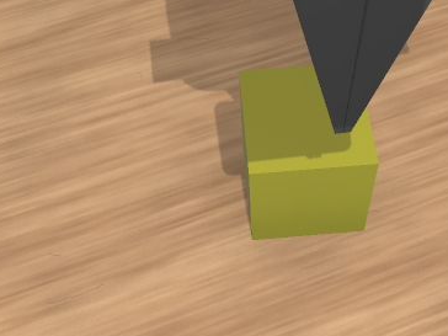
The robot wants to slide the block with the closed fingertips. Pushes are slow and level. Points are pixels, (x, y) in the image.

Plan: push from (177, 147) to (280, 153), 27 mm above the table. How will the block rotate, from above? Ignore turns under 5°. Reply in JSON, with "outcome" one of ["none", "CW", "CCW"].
{"outcome": "none"}
